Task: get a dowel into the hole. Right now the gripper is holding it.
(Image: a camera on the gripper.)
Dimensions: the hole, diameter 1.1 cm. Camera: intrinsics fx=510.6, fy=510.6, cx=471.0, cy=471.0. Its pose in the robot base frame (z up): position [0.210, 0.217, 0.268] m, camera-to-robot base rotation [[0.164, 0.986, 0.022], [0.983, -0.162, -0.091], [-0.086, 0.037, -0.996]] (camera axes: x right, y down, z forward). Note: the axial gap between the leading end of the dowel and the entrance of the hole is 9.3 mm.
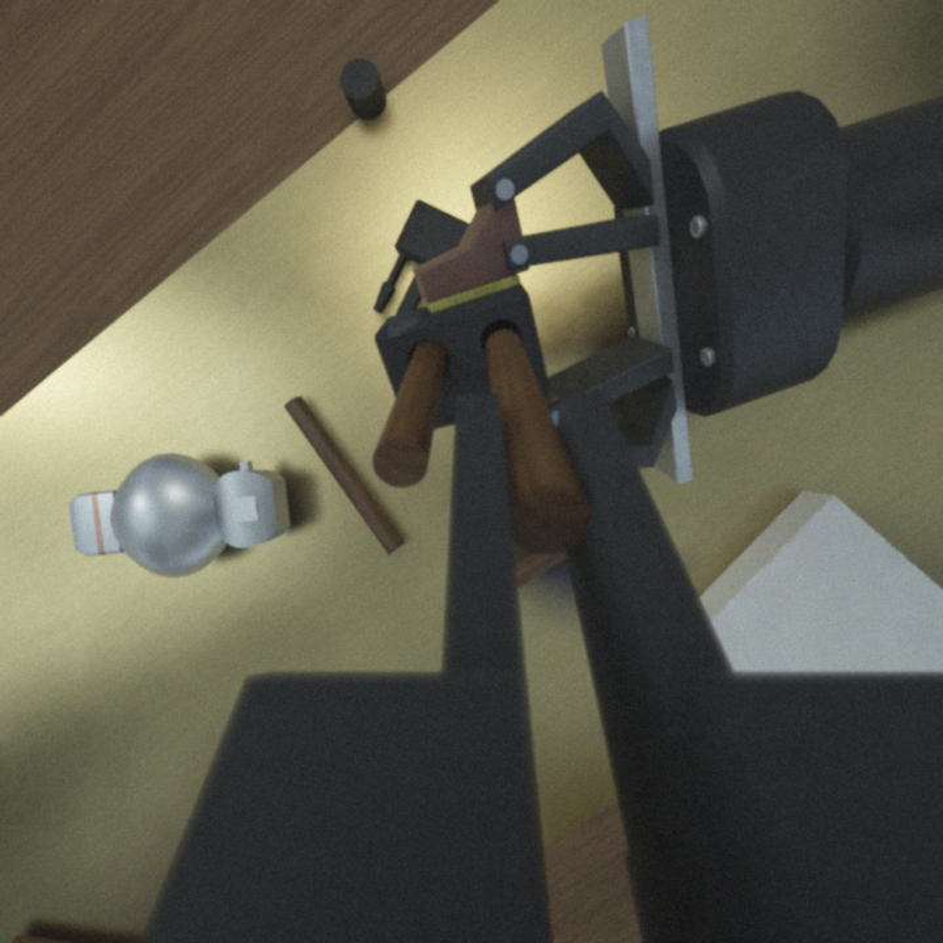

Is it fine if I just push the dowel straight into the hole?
Yes. It's lined up and straight, so push it straight in.
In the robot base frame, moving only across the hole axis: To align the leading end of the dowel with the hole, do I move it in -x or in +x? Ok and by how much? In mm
+x, 0.4 mm
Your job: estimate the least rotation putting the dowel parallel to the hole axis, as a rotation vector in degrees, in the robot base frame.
[0, 0, 0]
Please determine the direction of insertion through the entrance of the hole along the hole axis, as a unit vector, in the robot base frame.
[-0.43, -0.01, -0.90]
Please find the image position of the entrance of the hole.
[501, 341]
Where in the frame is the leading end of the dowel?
[503, 348]
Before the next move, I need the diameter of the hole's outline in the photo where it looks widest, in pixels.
43 px
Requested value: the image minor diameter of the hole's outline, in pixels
41 px
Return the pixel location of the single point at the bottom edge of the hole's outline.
[501, 361]
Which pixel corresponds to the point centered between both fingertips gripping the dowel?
[525, 436]
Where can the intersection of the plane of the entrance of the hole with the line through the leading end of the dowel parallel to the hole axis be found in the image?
[501, 339]
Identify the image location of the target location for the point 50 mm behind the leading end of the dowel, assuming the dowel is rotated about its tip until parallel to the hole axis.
[522, 423]
